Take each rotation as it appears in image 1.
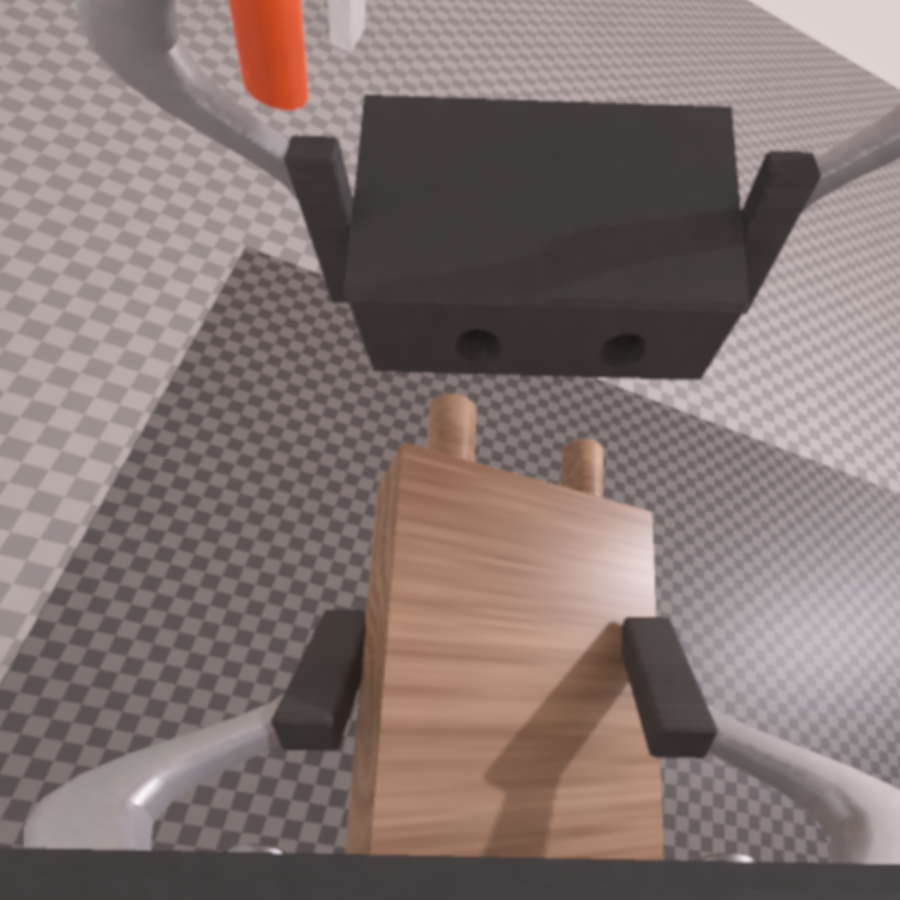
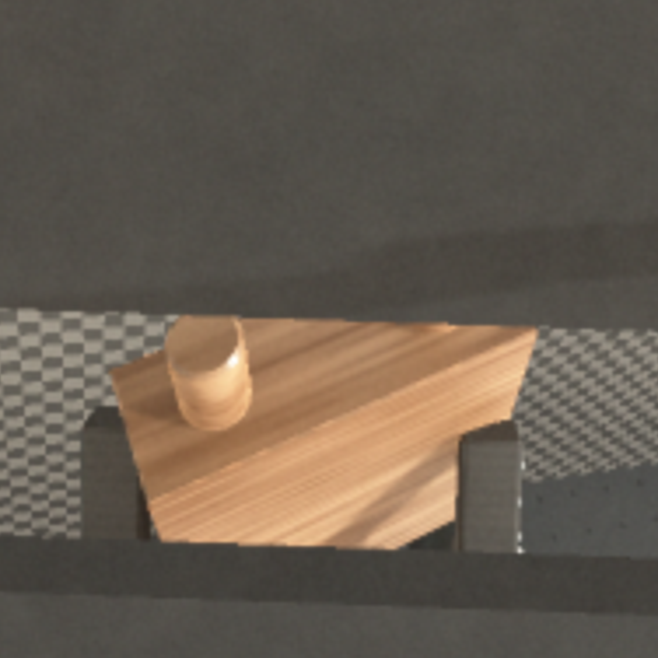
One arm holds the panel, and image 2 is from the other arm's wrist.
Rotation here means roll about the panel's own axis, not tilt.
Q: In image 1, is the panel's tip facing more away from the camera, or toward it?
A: Away
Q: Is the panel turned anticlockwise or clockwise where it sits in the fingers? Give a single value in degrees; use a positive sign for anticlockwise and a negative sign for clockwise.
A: -26
